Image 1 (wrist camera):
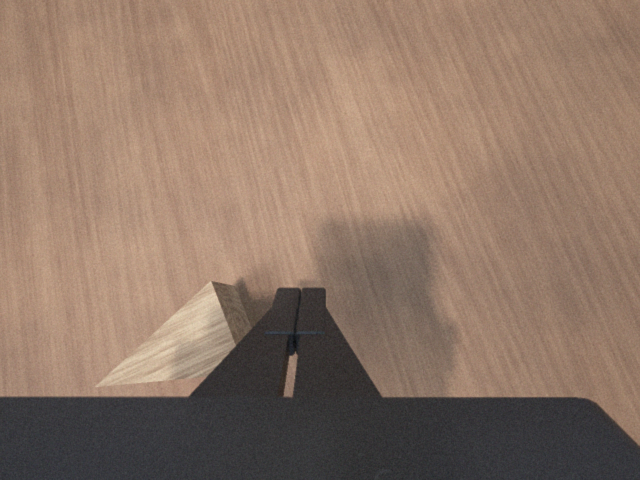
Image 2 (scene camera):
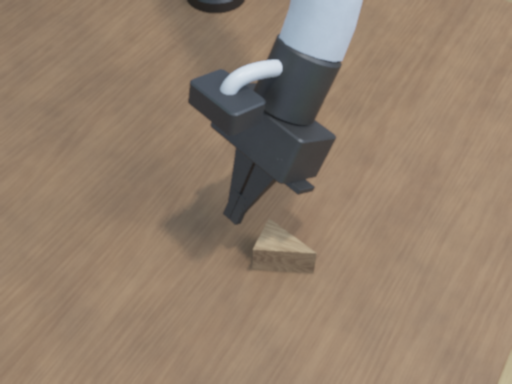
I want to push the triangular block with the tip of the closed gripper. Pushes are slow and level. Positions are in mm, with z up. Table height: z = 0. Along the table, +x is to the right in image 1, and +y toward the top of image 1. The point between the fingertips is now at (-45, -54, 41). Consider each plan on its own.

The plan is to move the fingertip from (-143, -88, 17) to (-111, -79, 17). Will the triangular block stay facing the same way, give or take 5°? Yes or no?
No

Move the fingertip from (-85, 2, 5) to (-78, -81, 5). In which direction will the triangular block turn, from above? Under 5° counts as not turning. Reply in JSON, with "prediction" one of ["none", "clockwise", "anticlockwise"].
{"prediction": "clockwise"}

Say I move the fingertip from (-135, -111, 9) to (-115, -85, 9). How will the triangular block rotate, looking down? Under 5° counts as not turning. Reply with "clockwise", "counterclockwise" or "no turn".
clockwise
